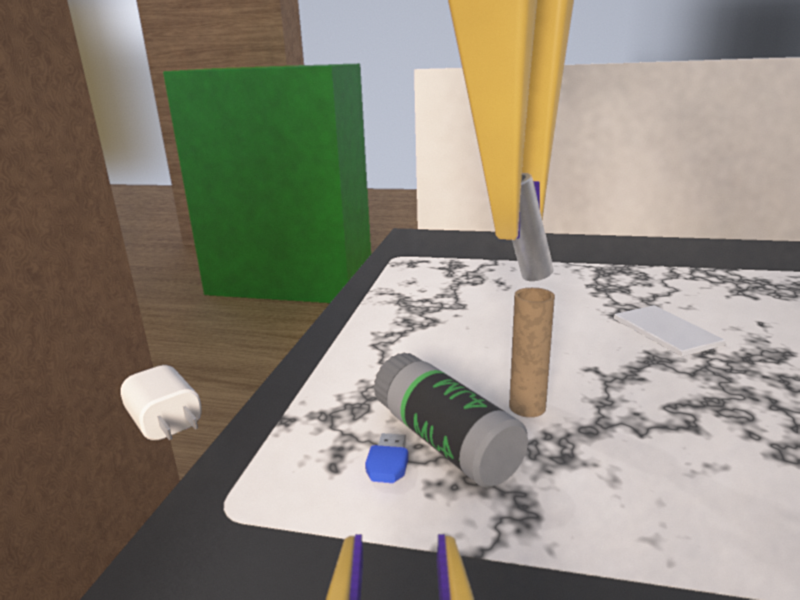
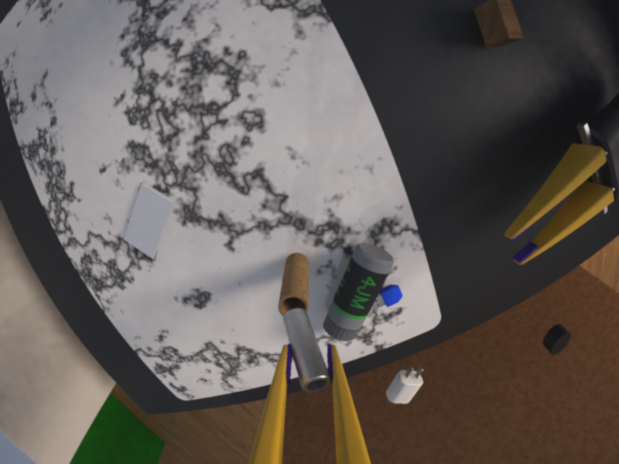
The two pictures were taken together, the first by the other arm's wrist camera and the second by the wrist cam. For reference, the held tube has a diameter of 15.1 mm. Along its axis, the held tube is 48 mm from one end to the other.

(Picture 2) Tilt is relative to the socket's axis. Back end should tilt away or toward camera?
toward
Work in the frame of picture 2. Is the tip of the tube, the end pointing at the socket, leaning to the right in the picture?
No
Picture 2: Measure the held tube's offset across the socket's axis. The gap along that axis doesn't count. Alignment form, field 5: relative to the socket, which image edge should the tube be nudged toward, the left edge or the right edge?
Left edge
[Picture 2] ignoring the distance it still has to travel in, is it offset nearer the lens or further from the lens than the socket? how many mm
nearer the lens, 1.8 mm
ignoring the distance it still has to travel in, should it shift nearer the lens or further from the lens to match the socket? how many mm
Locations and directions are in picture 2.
further from the lens, 1.8 mm
